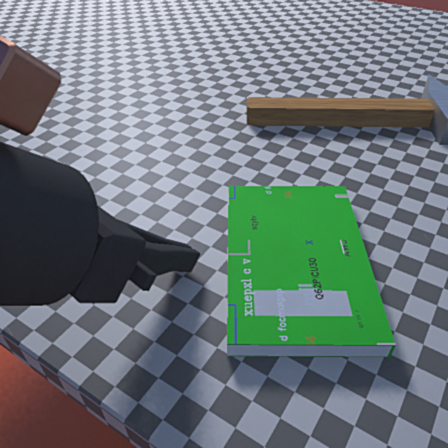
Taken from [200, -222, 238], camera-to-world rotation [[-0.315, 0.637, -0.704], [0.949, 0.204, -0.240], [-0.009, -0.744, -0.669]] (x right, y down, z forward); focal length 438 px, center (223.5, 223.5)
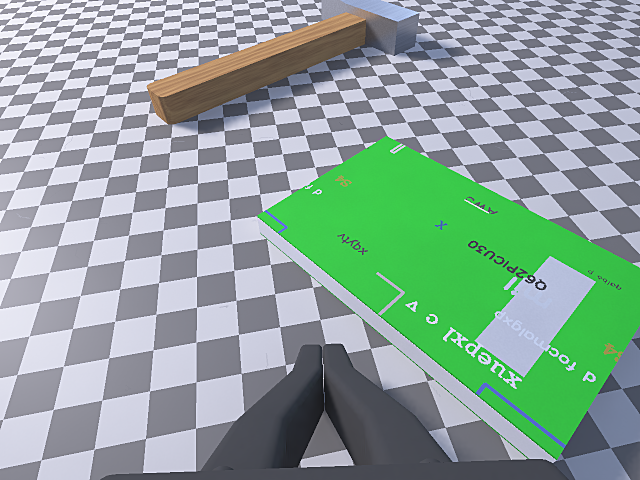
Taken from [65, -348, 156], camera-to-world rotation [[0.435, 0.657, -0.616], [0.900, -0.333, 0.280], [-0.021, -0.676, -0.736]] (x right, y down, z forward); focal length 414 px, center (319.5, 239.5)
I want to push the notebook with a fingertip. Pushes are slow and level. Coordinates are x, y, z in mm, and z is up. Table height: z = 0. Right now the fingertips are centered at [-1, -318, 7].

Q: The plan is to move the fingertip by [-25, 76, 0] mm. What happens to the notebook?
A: It slides along with almost no turn.

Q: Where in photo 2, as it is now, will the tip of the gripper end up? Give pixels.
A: [445, 253]

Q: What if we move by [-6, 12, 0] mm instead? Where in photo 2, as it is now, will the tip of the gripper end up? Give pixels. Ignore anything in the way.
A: [344, 340]

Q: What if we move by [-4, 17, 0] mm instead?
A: [356, 338]
